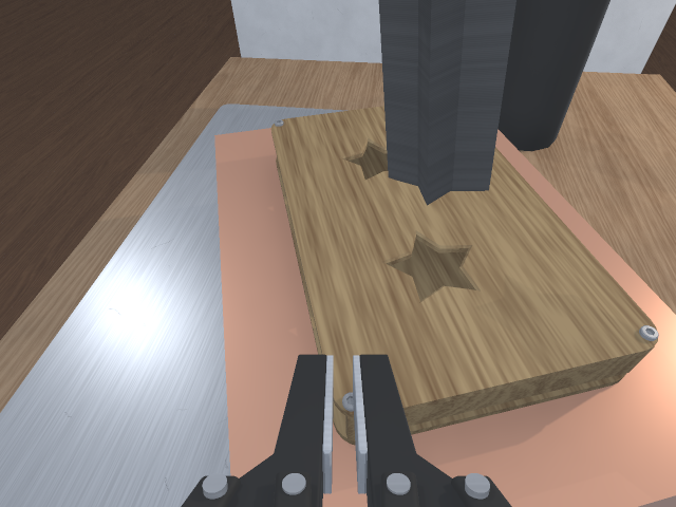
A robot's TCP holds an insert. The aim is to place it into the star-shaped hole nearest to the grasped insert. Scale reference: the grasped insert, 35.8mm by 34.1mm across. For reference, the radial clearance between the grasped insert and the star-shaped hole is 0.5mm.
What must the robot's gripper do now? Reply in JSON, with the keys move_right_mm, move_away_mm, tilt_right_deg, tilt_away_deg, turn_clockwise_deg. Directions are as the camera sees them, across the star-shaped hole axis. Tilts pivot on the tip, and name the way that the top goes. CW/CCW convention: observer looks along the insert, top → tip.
{"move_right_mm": 4.0, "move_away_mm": -7.2, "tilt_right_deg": 7, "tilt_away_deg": -1, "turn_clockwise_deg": 0}
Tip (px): (440, 177)
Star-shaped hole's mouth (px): (433, 264)
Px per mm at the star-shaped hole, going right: 2.4
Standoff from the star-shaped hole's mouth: 39 mm
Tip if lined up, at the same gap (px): (449, 191)
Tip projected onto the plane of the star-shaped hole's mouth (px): (426, 250)
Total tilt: 7°
